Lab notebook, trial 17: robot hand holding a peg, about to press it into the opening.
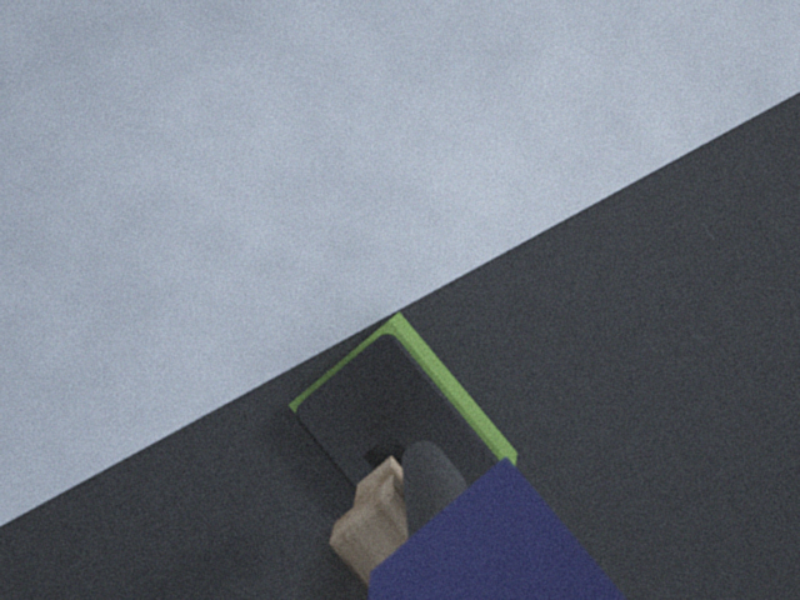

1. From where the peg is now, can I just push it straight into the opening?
Yes. It's lined up and straight, so slide it straight in.
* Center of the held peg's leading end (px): x=388, y=487
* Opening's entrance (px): x=388, y=458
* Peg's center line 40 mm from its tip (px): x=388, y=550
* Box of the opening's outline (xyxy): [362, 432, 414, 485]
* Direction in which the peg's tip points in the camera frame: [-0.01, 0.04, 1.00]
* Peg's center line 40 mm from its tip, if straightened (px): x=388, y=550
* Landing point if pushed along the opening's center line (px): x=388, y=458
